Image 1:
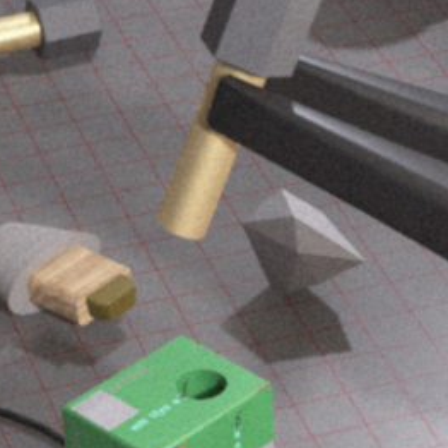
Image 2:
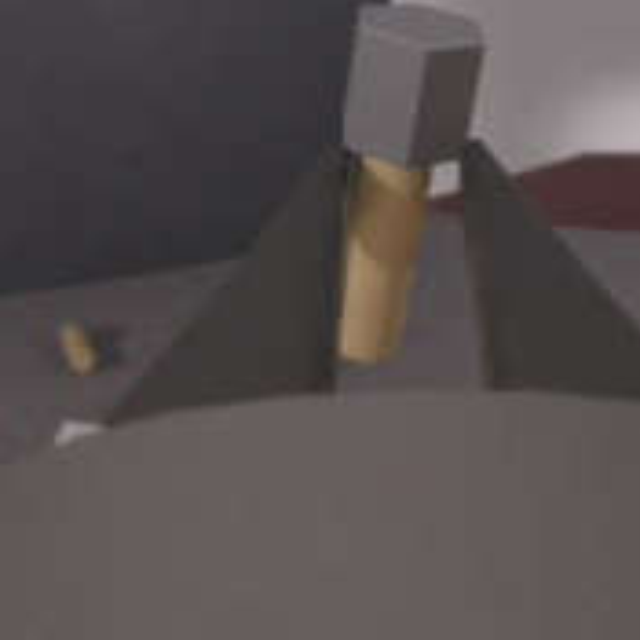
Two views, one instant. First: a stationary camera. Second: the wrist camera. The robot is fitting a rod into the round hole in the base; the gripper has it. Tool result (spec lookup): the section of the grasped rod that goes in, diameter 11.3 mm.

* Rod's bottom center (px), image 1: (180, 226)
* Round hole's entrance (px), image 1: (201, 384)
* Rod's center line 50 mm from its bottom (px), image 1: (260, 17)
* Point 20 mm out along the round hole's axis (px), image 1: (197, 311)
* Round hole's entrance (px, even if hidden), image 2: (393, 546)
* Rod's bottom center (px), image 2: (365, 341)
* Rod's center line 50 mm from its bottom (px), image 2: (410, 86)
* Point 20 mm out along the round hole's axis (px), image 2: (378, 456)
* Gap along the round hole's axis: 4.18 cm
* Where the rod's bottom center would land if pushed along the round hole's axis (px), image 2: (395, 538)
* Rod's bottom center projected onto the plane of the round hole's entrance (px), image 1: (189, 381)
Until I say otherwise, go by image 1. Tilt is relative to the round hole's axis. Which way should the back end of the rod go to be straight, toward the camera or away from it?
Toward the camera, by 10°.
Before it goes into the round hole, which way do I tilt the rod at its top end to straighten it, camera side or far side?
Camera side
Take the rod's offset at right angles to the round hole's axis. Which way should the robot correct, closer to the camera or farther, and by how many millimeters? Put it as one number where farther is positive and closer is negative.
-1.3 mm
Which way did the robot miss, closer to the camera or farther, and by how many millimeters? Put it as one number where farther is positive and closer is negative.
+1.3 mm
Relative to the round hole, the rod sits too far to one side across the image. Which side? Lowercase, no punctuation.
left
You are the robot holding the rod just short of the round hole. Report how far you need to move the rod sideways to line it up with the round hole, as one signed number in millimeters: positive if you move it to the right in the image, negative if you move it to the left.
+2.7 mm
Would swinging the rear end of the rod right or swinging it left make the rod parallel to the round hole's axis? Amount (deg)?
Left, 23°
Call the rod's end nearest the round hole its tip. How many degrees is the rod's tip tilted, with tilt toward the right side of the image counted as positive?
-23°
